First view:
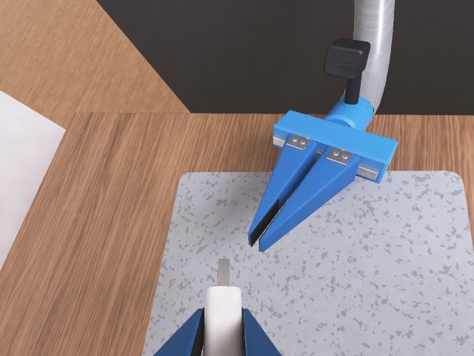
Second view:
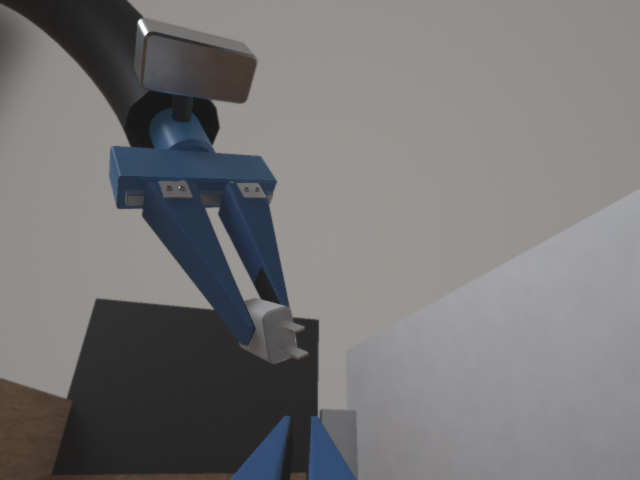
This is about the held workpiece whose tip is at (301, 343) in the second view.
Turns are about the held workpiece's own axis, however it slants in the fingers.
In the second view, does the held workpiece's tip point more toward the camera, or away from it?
Toward
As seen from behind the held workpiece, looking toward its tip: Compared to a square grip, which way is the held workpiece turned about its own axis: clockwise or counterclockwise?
Clockwise
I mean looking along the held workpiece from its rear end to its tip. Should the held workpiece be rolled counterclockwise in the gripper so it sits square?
Yes
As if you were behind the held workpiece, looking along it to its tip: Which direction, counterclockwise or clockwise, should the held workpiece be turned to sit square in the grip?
Counterclockwise
